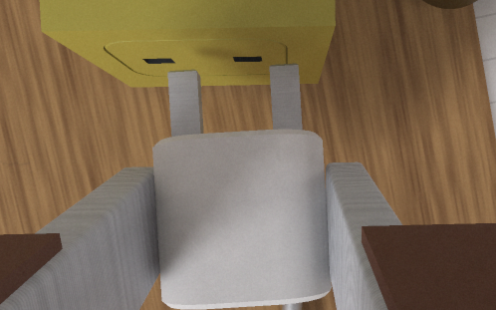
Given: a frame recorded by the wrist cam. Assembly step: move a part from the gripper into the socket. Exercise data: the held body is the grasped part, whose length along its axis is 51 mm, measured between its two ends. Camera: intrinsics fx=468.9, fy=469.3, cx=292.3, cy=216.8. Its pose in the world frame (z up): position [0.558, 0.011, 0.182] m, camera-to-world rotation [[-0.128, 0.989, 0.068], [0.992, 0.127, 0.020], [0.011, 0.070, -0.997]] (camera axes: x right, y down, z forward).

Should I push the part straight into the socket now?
Not yet. Swing the part's back end 4 degrees to the far side, pivoting on its tip. Move the part 7 mm left and 15 mm to the far side. Then guide it straight in.
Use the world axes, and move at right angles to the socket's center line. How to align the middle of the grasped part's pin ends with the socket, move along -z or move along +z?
-z
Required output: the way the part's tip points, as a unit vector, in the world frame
[-0.98, -0.19, -0.07]
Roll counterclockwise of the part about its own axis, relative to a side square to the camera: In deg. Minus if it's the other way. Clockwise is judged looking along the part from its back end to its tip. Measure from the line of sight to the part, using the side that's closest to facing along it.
+6
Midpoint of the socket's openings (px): (203, 60)
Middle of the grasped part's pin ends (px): (234, 69)
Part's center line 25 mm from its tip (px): (240, 182)
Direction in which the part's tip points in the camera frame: [-0.06, -1.00, 0.00]
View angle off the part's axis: 72 degrees
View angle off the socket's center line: 76 degrees
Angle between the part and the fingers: 70 degrees
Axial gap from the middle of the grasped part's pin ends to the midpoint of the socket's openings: 6 mm
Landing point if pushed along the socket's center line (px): (233, 42)
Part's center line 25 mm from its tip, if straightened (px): (237, 182)
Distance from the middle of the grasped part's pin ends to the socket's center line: 17 mm
